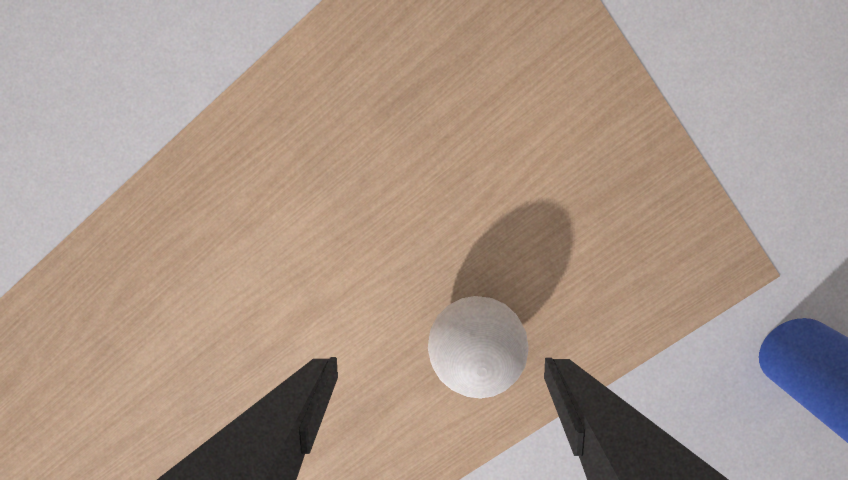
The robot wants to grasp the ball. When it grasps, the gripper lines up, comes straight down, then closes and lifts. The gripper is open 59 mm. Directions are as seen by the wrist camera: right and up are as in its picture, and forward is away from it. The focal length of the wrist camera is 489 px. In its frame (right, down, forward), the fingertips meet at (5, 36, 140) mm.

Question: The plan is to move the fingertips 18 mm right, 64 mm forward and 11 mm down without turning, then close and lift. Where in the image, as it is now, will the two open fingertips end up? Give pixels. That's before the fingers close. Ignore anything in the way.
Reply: (407, 353) and (550, 353)

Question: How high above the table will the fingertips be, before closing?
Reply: 37 mm

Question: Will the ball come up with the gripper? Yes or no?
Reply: No
